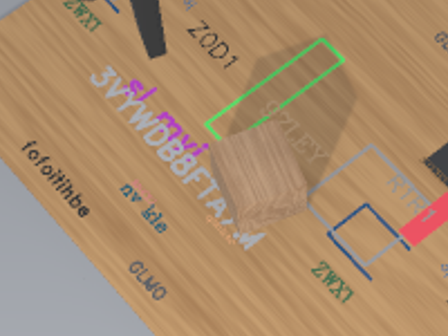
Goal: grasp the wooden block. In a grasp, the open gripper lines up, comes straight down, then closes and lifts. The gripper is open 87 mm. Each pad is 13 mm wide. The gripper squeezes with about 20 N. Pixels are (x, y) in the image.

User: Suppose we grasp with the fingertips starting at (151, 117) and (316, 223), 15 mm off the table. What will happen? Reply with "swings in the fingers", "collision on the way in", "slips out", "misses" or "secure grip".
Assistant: secure grip
